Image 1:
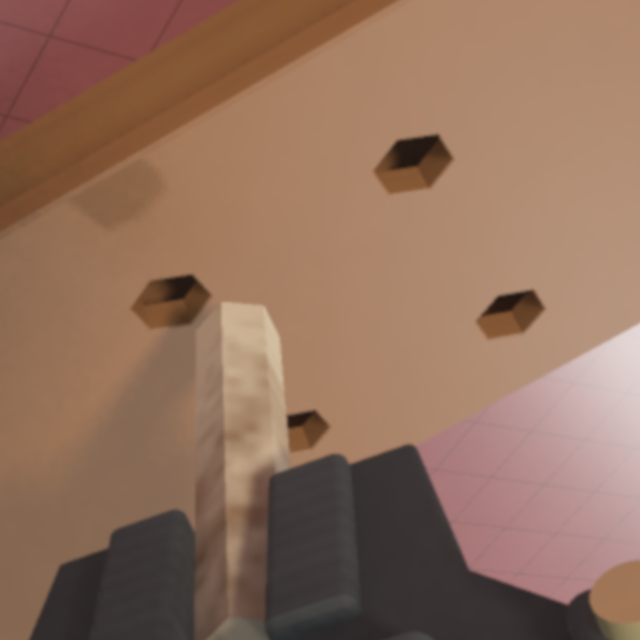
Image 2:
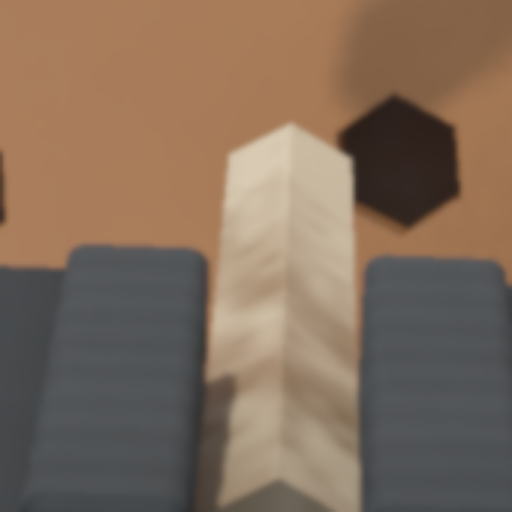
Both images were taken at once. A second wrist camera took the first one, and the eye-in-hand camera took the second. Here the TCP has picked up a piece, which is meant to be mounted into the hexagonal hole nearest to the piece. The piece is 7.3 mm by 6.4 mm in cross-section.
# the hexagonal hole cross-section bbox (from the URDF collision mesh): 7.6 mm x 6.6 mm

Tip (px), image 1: [237, 333]
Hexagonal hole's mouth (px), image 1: [171, 303]
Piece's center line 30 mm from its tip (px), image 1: [248, 599]
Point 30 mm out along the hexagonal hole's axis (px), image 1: [253, 593]
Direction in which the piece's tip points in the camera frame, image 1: [-0.04, -0.42, 0.91]
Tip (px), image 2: [289, 190]
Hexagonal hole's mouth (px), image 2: [398, 165]
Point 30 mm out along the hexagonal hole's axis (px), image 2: [343, 237]
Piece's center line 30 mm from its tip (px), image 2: [277, 501]
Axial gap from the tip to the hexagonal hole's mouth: 0.0073 m
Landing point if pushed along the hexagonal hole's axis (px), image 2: [305, 175]
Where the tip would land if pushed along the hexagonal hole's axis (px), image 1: [218, 274]
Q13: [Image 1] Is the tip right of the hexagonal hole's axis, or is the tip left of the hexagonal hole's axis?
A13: Right
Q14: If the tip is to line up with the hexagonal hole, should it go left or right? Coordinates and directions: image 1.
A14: Left
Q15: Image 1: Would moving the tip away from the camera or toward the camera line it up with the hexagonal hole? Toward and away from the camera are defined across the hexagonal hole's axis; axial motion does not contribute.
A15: Away
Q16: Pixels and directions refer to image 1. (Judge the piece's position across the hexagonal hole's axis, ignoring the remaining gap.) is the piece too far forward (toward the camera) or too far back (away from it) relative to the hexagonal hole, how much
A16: too far forward, 1.8 mm
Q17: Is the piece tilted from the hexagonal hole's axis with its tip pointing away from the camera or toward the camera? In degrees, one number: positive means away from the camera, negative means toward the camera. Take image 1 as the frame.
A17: 15
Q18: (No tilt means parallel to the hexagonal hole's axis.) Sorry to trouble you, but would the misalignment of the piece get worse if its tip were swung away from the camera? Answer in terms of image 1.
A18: Yes
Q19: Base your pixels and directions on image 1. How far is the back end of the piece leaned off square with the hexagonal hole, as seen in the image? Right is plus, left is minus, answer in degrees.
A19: -10°
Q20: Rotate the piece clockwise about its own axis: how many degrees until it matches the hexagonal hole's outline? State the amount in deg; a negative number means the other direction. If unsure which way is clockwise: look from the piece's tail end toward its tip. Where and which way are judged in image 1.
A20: -7
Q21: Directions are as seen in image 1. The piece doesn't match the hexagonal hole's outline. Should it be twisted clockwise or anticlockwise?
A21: anticlockwise
